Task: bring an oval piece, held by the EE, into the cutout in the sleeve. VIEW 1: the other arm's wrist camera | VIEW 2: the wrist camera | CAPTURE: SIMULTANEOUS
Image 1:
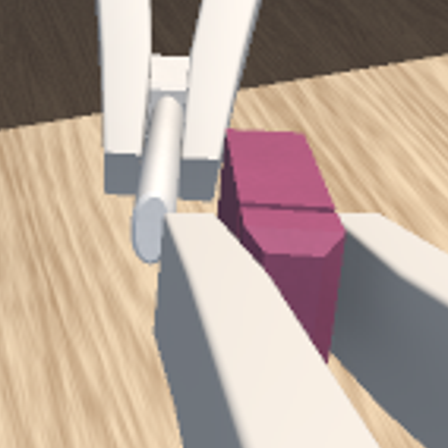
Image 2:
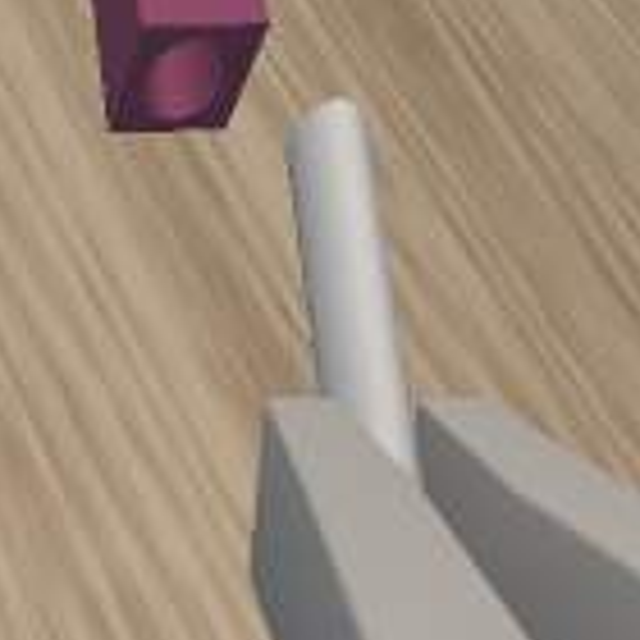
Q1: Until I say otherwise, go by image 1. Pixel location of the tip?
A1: (152, 229)
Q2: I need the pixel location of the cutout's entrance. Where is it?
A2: (258, 184)
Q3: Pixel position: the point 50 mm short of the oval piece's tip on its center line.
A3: (165, 126)
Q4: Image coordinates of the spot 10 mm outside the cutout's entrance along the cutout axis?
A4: (253, 162)
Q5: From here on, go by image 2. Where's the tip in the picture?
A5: (324, 130)
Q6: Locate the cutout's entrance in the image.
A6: (185, 80)
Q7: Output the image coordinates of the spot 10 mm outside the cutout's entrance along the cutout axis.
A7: (203, 206)
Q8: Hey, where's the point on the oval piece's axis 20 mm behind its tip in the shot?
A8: (360, 378)
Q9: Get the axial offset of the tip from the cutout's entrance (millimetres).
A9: 0.2 mm
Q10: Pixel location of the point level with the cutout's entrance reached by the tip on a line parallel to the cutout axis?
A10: (324, 128)
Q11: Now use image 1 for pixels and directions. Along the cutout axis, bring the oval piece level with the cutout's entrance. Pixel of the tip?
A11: (152, 229)
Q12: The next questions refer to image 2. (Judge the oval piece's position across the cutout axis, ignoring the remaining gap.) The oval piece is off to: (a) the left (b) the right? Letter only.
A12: b
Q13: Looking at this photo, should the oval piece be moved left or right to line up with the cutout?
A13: It should be moved left.
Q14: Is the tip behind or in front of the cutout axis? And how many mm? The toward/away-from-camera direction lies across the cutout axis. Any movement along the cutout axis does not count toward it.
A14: behind, 9.8 mm
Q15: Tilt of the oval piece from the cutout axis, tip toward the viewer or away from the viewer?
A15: away
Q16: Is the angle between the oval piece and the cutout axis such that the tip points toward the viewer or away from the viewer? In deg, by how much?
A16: away, 1.5 degrees
